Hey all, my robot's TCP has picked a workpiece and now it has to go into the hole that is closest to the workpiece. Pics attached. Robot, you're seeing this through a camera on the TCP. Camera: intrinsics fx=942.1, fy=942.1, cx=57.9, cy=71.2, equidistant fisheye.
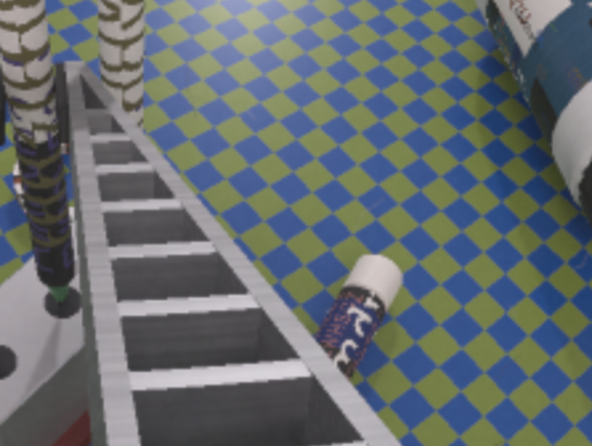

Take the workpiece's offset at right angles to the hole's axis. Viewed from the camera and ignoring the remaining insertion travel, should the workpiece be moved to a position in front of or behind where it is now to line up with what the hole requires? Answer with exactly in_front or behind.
behind

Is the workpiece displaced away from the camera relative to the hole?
No
